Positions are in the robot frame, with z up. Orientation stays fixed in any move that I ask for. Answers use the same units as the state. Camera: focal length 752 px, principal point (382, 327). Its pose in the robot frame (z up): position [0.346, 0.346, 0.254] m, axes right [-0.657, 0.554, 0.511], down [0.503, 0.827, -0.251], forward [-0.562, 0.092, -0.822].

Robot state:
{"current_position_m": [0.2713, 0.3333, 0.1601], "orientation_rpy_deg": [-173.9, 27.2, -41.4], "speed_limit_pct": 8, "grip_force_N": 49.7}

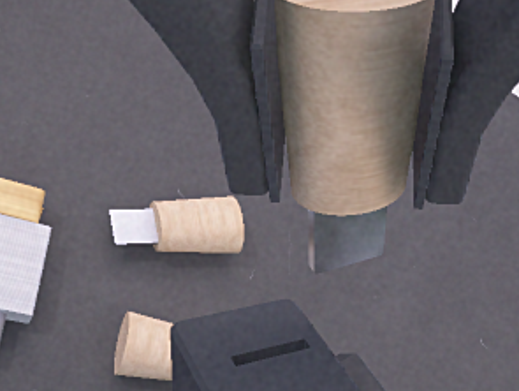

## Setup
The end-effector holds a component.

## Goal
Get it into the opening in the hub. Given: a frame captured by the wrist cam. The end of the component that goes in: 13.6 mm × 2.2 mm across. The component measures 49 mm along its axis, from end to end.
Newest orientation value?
[-173.9, 27.2, -41.4]
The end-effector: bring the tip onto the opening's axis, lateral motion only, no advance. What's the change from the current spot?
[0.0162, -0.0022, 0.0012]
